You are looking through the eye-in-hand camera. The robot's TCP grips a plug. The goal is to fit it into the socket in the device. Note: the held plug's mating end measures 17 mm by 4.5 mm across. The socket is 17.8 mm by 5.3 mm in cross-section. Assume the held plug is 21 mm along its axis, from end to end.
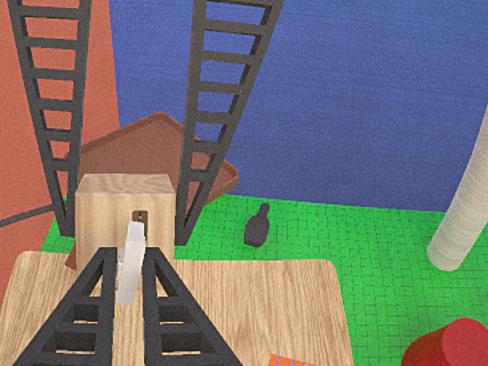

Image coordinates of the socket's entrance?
[139, 236]
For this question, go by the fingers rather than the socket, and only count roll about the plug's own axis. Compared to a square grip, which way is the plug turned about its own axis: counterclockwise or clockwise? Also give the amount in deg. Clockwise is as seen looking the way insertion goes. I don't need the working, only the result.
Clockwise, 9.9 deg
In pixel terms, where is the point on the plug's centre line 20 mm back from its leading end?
[130, 272]
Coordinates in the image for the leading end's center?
[132, 247]
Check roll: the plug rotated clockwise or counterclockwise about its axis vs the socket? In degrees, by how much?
Clockwise, 9.9 deg
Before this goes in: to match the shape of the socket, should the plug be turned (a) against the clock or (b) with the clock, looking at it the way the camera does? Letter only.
a
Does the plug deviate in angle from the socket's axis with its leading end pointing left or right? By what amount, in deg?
Right, 1.3 deg
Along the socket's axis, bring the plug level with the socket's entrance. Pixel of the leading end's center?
[131, 236]
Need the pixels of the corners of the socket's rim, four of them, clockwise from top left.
[132, 210], [148, 210], [147, 260], [131, 260]
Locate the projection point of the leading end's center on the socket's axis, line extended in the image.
[140, 247]
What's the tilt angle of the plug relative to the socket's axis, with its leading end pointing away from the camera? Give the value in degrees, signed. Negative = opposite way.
0.4
